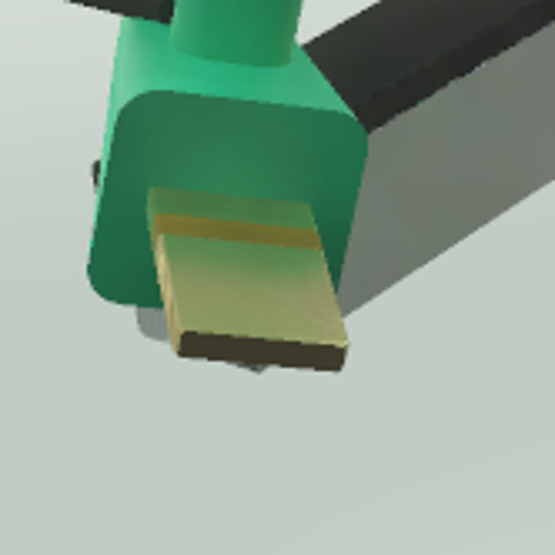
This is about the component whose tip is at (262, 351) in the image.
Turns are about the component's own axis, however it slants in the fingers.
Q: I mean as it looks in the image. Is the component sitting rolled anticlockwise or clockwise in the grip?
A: Clockwise

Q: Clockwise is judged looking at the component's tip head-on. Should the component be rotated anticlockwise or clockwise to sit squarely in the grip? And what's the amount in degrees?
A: 20 degrees anticlockwise

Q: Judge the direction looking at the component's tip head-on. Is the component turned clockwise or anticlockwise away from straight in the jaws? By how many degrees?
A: 20 degrees clockwise

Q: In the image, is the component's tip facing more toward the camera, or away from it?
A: Toward
